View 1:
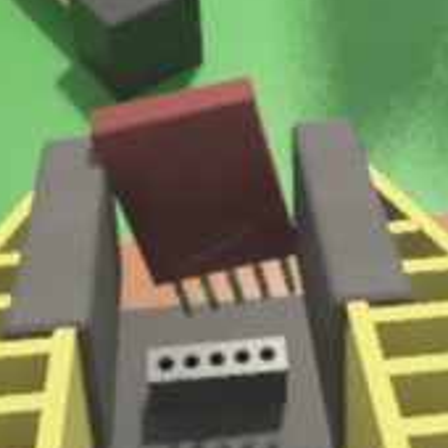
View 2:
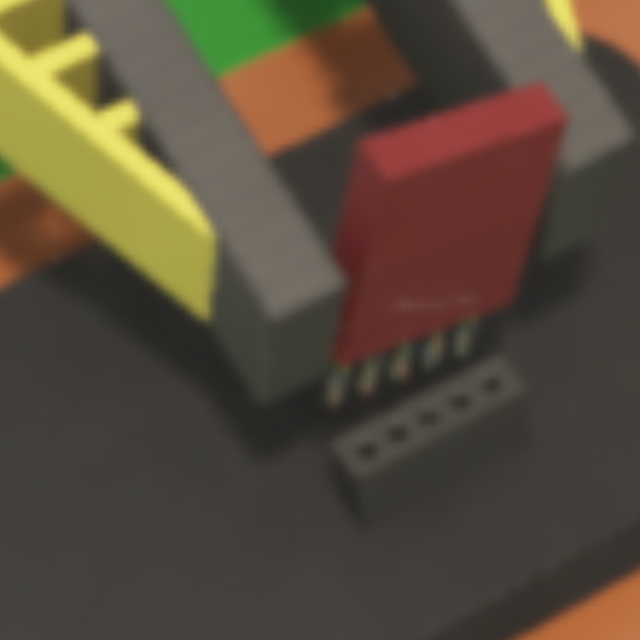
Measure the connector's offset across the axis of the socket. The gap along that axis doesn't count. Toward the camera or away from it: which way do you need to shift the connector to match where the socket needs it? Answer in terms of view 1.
Toward
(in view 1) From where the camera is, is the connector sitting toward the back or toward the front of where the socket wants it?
back
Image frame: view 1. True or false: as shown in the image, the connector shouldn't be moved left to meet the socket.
False
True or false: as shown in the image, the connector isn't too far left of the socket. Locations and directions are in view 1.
True
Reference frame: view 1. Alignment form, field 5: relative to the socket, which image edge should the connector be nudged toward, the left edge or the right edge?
Left edge
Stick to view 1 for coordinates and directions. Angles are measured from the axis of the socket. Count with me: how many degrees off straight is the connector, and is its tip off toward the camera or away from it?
7 degrees, toward the camera.
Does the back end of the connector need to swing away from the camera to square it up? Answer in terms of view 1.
No
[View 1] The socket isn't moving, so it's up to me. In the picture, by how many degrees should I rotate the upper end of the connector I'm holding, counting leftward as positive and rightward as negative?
-12°
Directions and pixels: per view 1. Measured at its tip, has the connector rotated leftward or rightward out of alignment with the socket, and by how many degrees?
Rightward, 12°
